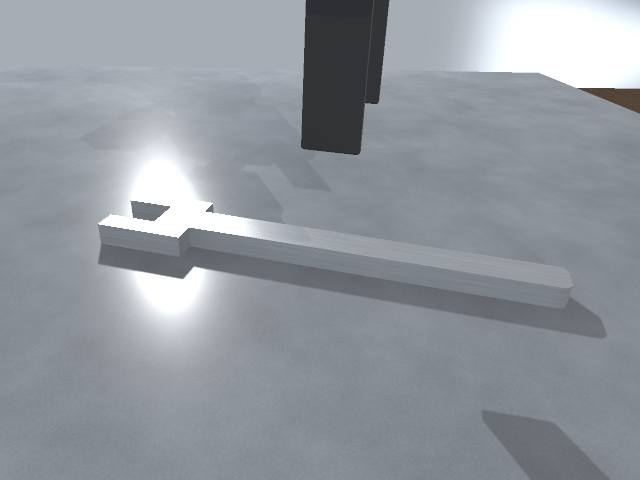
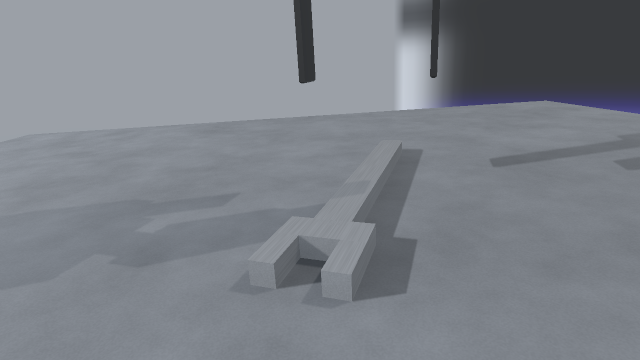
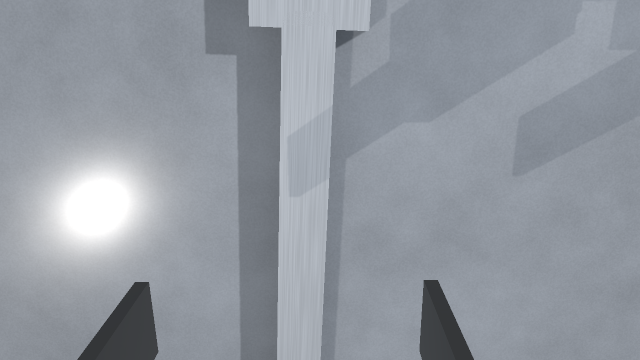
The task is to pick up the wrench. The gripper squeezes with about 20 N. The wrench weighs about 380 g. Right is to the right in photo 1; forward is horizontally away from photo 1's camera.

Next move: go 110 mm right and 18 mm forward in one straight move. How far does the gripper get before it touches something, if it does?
All the way
